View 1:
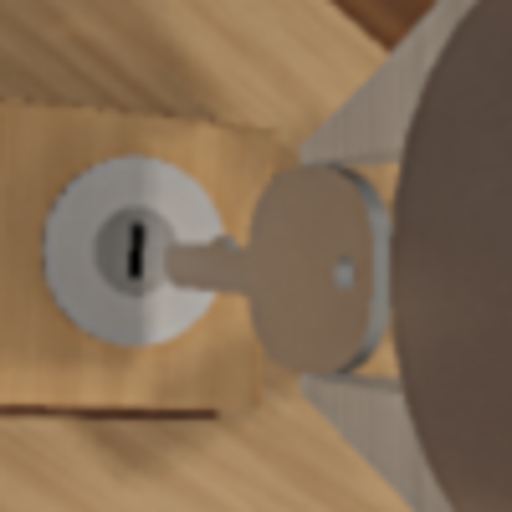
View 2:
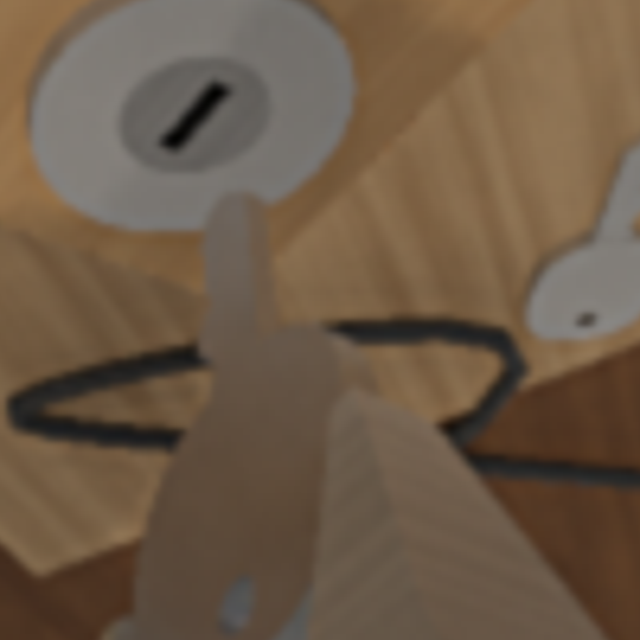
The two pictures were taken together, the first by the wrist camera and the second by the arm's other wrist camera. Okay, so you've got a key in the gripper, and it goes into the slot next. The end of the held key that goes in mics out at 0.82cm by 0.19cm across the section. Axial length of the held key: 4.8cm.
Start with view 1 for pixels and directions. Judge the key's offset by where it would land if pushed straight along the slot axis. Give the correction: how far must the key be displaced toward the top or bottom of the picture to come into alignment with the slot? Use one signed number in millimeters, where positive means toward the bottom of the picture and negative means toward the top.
-1.3 mm

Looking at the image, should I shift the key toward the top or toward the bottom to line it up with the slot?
Shift it toward the top of the image.

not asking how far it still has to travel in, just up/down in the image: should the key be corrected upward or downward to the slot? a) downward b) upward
b

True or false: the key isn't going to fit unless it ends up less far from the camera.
True

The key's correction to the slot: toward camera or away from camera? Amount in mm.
Toward camera, 1.0 mm.

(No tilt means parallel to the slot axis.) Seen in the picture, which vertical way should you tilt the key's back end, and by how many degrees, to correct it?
Up, 4°

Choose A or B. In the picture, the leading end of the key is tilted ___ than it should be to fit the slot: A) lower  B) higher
B

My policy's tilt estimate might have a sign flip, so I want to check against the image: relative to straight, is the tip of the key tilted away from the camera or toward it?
The tip is tilted toward the camera.

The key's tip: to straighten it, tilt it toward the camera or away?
Away, by 13°.

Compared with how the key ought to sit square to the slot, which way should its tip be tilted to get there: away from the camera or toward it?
Away from the camera
